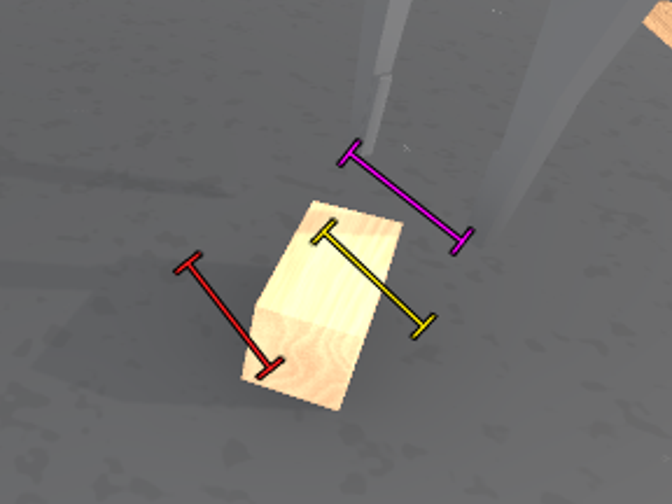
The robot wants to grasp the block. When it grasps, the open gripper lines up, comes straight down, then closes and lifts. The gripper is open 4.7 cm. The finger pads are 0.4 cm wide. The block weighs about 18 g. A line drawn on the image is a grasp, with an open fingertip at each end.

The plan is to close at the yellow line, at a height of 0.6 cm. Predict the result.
A finger catches its edge, and pushes it aside.
